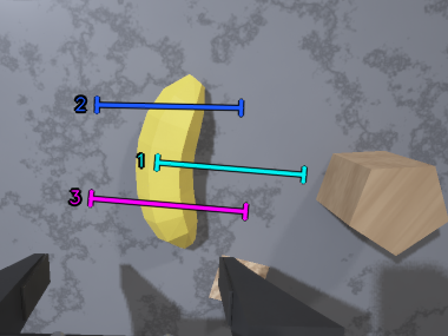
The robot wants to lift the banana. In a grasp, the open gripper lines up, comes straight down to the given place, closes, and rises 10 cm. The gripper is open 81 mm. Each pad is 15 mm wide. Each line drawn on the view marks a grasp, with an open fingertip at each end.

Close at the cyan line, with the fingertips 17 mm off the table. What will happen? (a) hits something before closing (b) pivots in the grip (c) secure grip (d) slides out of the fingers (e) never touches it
a
